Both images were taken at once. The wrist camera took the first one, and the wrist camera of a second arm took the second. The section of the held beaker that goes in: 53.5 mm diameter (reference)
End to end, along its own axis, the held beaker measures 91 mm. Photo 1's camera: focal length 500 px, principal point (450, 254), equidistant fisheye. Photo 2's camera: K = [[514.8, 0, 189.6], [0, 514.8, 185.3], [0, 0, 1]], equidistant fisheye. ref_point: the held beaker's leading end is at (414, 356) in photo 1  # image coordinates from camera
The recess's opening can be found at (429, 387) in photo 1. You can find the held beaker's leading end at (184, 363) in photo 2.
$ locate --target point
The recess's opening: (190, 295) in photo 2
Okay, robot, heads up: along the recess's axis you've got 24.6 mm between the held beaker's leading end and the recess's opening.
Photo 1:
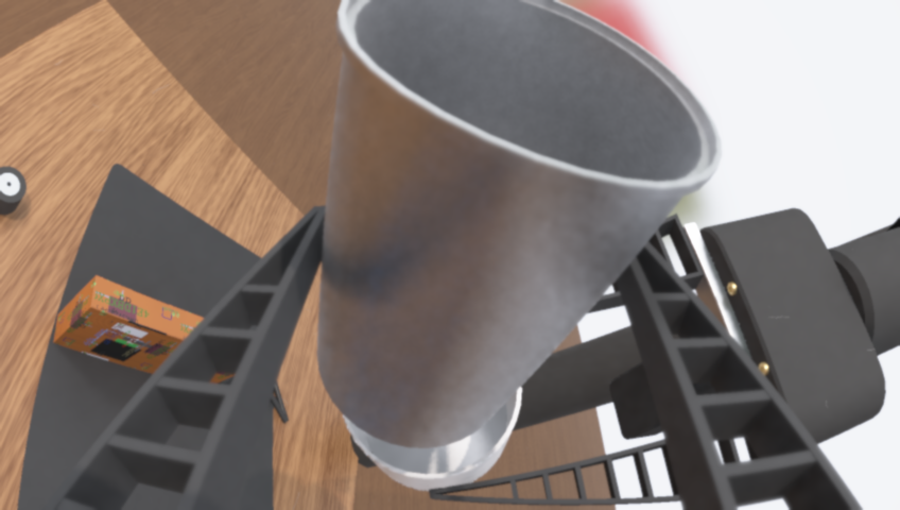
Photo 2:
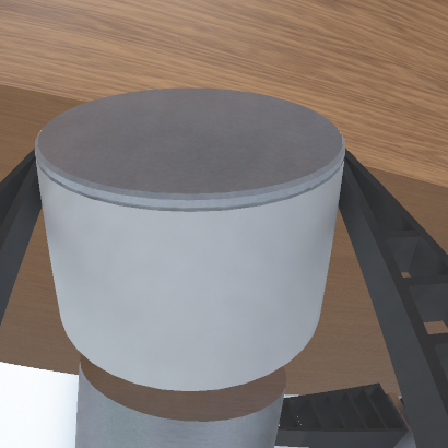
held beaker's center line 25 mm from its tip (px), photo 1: (436, 304)
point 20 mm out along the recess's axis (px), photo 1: (425, 366)
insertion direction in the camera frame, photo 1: [0.02, 0.55, 0.84]
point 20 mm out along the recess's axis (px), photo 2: (190, 357)
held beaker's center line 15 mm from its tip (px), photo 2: (178, 410)
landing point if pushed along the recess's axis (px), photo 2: (183, 288)
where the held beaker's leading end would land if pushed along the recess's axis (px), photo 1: (420, 384)

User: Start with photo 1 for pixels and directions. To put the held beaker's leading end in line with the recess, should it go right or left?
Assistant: right

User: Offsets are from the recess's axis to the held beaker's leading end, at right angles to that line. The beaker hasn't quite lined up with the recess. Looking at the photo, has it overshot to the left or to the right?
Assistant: It has overshot to the left.

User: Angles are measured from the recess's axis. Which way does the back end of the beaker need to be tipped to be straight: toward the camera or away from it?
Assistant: The back end needs to be tipped toward the camera.

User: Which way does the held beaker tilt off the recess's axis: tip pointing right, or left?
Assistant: left

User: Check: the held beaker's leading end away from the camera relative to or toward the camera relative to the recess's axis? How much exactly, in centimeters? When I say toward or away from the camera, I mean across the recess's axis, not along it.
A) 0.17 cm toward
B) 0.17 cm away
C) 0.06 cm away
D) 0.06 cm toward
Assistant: B

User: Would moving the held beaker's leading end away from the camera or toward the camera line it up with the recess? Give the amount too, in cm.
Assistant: toward, 0.17 cm

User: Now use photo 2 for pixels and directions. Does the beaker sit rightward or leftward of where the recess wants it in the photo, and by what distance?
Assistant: Leftward, 1.5 mm

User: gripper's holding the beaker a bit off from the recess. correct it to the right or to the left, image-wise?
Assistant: to the right
